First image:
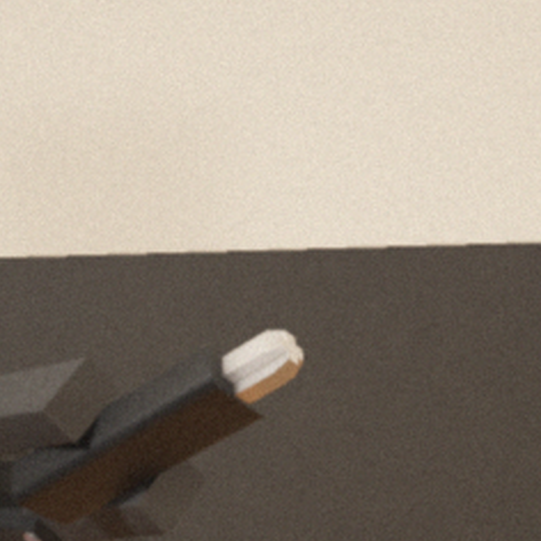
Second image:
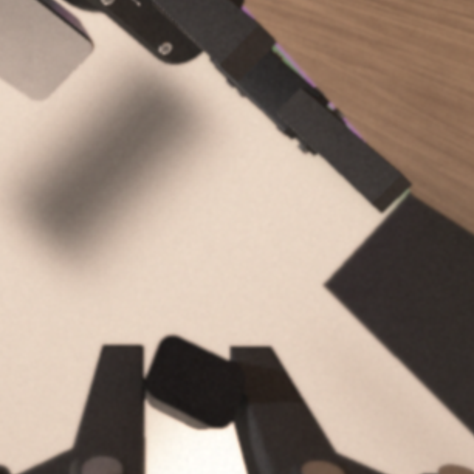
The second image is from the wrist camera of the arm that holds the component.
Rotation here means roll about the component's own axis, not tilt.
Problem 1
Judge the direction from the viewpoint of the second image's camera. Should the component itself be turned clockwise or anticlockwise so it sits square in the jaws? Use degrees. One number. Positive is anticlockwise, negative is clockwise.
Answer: 24
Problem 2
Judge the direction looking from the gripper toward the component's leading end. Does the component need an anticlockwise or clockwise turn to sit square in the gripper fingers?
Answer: anticlockwise
